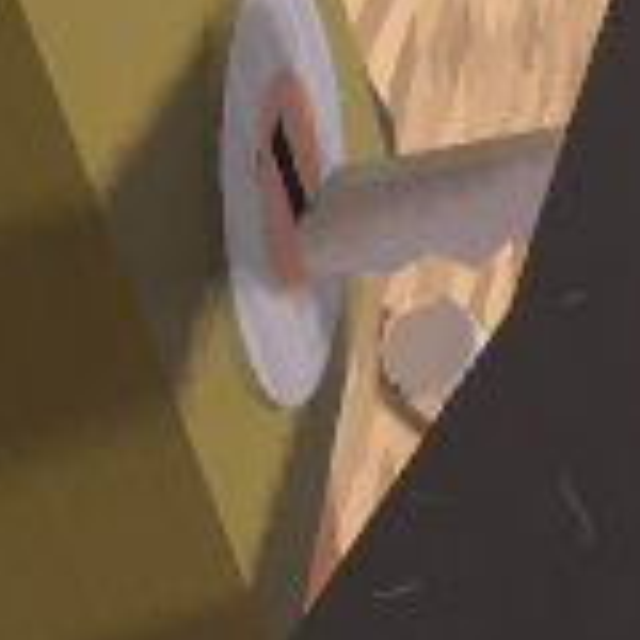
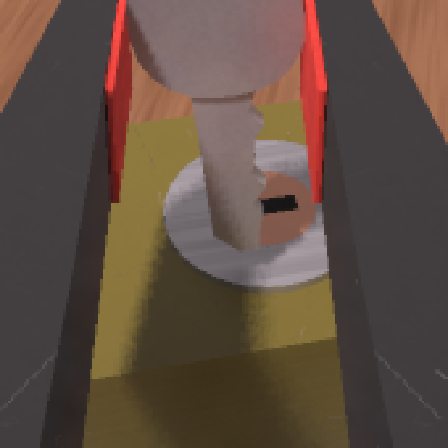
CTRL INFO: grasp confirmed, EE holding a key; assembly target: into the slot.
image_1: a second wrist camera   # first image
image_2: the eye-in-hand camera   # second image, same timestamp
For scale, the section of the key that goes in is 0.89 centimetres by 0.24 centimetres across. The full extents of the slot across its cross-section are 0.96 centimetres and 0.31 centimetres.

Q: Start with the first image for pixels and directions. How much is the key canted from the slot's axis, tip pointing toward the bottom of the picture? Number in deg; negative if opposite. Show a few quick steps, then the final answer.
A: Tip at [305, 245]
10 mm back along its center line: [462, 216]
If it were straight, that would be at [465, 231]
The difference has a component of 15.5 px toward the top of the picture
At about 16.67 px/mm, that's 15.5 / 16.67 = 0.9 mm
Its back end leans asin(0.9 / 10) = 5° that way, so its tip points toward the bottom of the picture
=> 5
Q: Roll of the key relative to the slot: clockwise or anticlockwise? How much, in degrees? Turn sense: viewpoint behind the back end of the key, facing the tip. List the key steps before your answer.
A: Across its tip, its midline runs from [299, 228] to [311, 262]
Matched to the slot, that would run from [298, 230] to [311, 260]
So it's rolled about 10° clockwise
=> clockwise, 10 degrees
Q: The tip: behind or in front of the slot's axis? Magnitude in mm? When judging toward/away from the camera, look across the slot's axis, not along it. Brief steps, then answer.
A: The first image: tip at [305, 245], slot at [289, 178]
The second image: tip at [249, 243], slot at [264, 206]
Let g be the gap along the axis, d the offset away from the first image's camera, and s the offset downward in the first image
s ≈ 4.3 mm
In the first image it looks 0.8 mm out along the axis: 0.96 g + 0.27 d = 0.8
In the second image it looks -2.1 mm across the axis (right is positive): 0.56 d + 0.83 s = -2.1
Solving: g = 3.7 mm, d = -10.1 mm
=> in front, 10.1 mm
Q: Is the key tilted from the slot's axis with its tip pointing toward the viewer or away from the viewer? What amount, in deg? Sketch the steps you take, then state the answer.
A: If it were straight, the key would be seen about 75° from end-on
It's seen about 73° from end-on
Its back end leans 75 - 73 = 2° toward the viewer, so its tip points away from the viewer
=> away, 2 degrees
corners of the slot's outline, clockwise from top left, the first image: [277, 109], [309, 210], [301, 245], [269, 143]
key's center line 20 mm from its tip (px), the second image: [231, 120]
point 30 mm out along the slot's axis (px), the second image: [261, 31]
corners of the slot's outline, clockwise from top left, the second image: [229, 204], [294, 194], [299, 209], [234, 219]
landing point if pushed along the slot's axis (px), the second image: [249, 264]
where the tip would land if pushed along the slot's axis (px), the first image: [246, 250]
